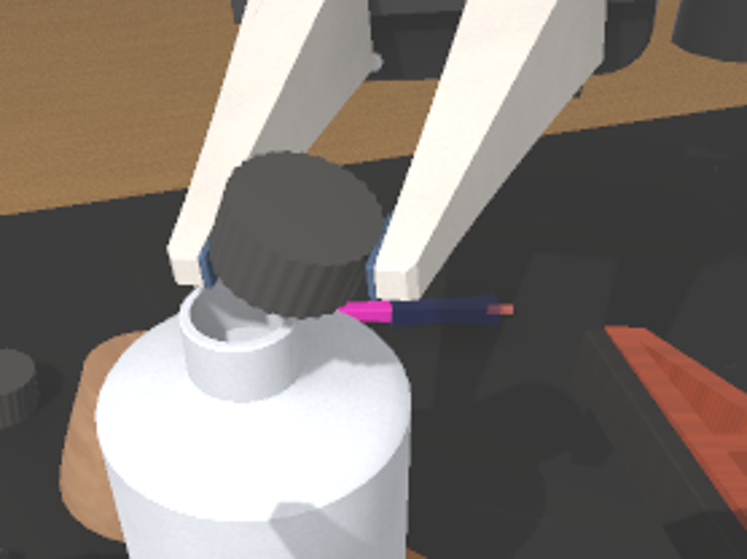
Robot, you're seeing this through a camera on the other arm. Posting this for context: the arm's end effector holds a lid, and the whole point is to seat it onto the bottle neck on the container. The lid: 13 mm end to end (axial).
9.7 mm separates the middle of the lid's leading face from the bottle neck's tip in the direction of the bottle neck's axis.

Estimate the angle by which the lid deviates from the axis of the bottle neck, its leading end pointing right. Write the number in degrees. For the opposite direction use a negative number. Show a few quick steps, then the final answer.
Leading end at (283, 260)
10 mm back along its center line: (300, 218)
If it were straight, that would be at (280, 211)
The difference has a component of 19.4 px right
At about 6.09 px/mm, that's 19.4 / 6.09 = 3.2 mm
Its tail end leans asin(3.2 / 10) = 19° that way, so its leading end points left
So: -19

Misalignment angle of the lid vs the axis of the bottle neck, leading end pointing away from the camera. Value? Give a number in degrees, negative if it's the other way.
9
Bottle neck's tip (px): (239, 308)
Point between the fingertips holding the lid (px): (284, 278)
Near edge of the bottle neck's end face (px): (242, 348)
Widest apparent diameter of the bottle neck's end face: 119 px
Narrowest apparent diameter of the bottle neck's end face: 75 px
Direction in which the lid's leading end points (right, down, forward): [-0.17, 0.60, 0.78]
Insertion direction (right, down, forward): [0.15, 0.73, 0.67]
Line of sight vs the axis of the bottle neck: 51°
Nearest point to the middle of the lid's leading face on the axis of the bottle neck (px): (234, 266)
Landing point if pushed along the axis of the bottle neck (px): (286, 303)
